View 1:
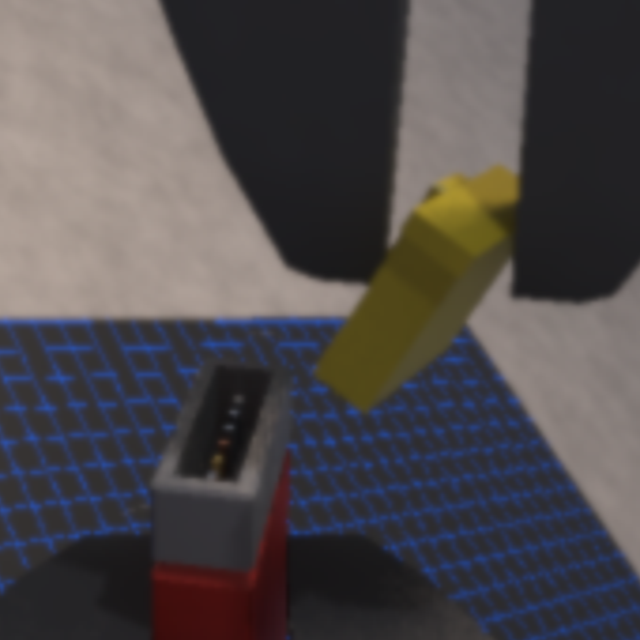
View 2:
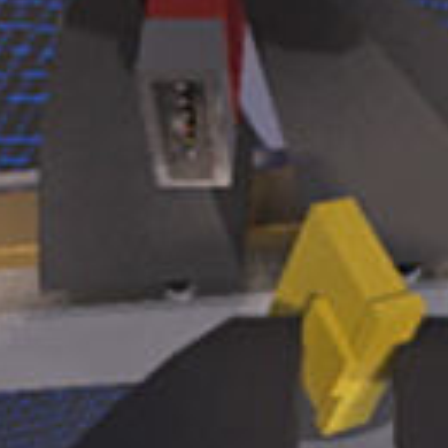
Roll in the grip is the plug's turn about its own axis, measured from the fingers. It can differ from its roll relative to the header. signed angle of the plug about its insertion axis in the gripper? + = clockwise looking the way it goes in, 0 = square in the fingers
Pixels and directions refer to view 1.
+20.1°
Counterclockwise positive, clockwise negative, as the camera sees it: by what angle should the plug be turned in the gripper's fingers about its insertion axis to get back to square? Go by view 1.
20.1°
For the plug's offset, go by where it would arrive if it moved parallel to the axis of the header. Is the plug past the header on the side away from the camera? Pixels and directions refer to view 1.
No
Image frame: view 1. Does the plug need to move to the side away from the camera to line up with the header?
Yes
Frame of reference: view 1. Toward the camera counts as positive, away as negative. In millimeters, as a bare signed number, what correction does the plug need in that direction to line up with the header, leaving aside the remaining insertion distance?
-8.7
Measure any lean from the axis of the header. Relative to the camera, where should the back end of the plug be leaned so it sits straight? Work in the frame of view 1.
Away from the camera
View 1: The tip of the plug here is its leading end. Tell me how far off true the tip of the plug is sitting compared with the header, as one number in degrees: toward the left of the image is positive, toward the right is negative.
27.6°
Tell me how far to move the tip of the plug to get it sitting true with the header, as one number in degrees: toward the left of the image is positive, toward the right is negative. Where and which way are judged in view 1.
-27.6°
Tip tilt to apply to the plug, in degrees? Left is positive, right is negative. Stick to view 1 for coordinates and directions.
-27.6°
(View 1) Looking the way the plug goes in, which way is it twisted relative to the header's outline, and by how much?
Clockwise, 20.2°
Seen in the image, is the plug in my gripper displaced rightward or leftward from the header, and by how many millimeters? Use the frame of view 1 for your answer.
Rightward, 12.9 mm
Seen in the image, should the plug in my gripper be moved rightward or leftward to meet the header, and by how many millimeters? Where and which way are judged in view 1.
Leftward, 12.9 mm
